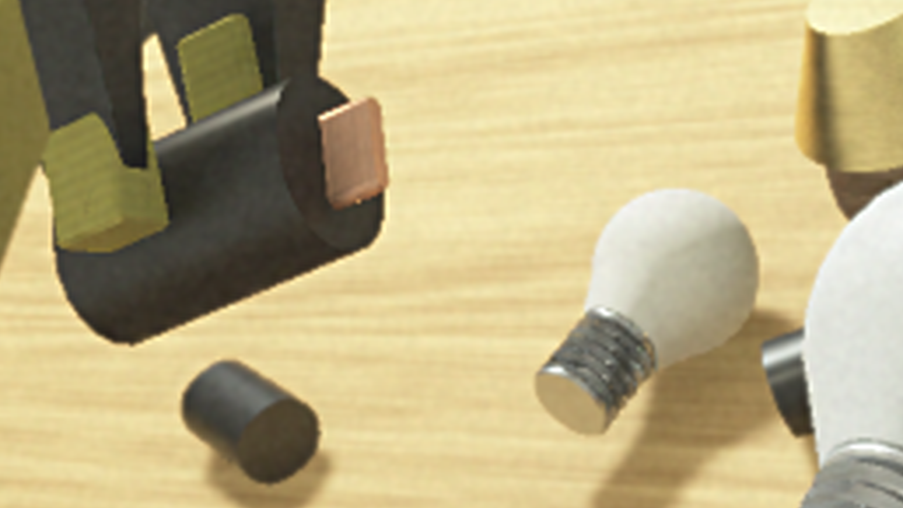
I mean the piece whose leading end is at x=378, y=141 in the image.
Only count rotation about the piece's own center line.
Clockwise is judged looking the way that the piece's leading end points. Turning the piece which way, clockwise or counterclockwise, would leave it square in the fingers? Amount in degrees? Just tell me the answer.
clockwise, 11°
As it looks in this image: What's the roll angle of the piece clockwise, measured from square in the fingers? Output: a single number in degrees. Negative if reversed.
11
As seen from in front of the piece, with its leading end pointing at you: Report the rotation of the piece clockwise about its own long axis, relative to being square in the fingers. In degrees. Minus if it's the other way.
11
